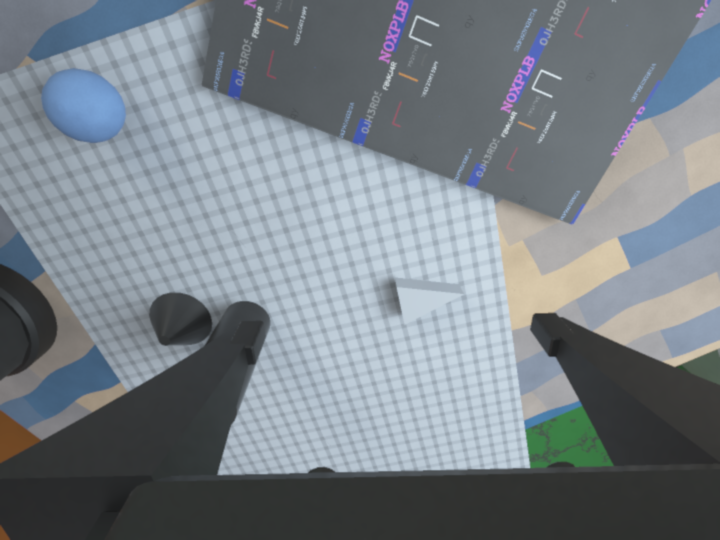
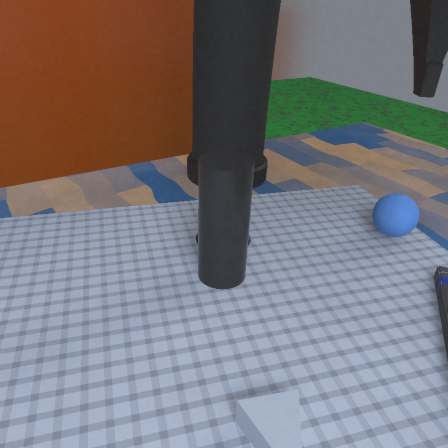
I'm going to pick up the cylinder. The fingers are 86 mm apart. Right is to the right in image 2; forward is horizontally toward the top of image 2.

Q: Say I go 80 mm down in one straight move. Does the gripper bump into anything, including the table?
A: No.
